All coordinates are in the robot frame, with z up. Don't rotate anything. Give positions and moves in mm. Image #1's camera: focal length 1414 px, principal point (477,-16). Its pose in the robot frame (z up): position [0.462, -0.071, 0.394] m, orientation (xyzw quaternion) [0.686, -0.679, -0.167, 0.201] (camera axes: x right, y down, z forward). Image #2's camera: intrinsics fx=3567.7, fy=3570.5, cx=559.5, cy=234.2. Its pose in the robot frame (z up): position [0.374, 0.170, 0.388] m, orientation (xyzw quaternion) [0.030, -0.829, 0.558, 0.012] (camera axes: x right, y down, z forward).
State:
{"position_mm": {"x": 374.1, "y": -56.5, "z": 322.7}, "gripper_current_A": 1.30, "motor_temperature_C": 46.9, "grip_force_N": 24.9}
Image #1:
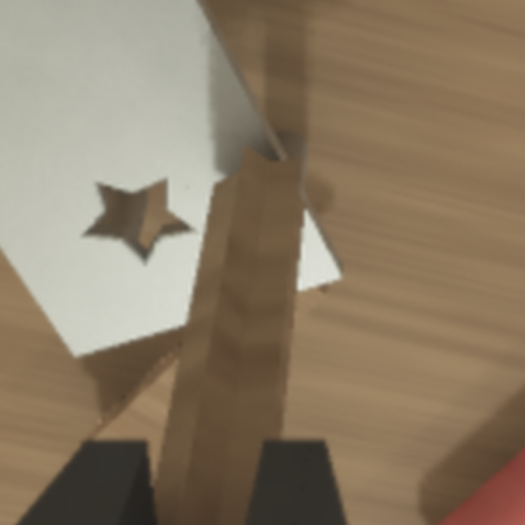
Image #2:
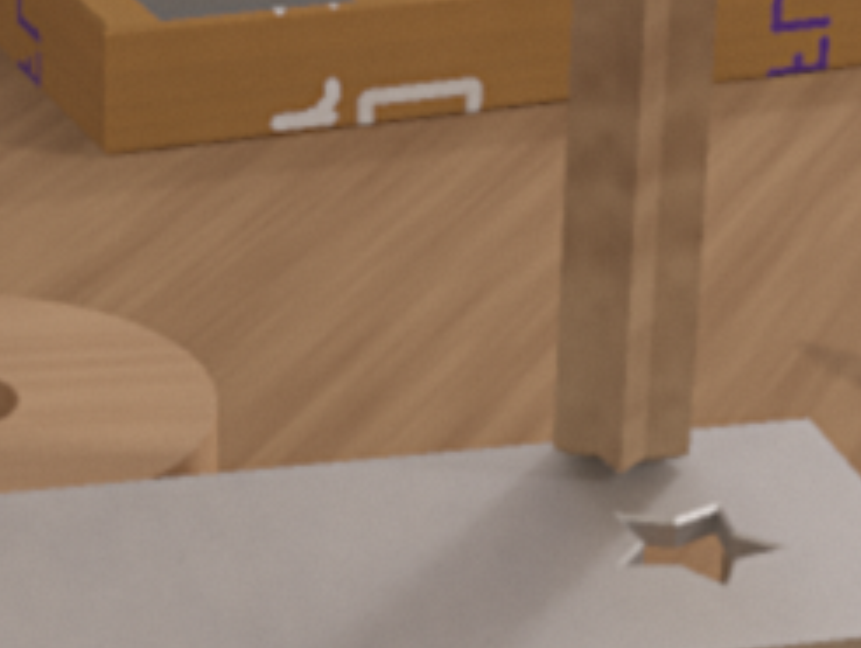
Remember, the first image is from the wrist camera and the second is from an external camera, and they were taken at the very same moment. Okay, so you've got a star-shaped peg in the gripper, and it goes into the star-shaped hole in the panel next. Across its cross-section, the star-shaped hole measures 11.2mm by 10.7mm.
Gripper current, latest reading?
1.30 A

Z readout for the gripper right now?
322.7

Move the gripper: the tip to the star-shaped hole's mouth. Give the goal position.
{"x": 369.0, "y": -43.2, "z": 322.5}
